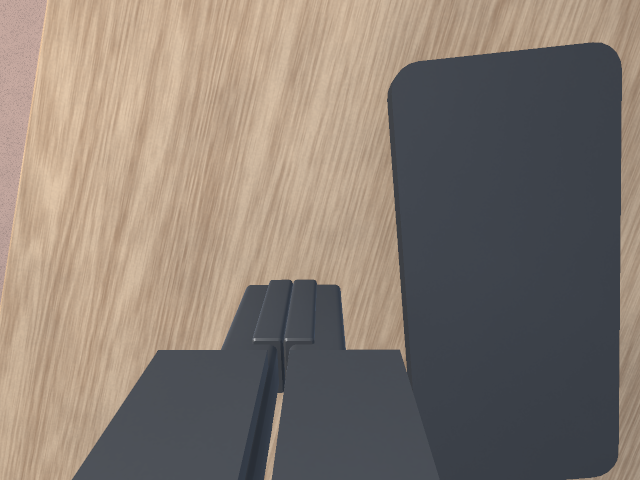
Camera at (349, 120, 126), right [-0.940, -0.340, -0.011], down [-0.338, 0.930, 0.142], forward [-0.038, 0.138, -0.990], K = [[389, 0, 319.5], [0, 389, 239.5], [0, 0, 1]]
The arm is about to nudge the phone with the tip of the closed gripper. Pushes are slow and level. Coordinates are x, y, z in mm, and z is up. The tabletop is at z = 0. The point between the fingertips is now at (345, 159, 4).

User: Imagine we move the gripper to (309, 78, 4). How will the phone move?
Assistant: It slides, and turns clockwise by about 30° (seen from above).

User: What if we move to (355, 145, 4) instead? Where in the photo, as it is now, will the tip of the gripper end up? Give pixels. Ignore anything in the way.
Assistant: (278, 251)

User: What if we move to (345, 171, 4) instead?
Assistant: (281, 336)
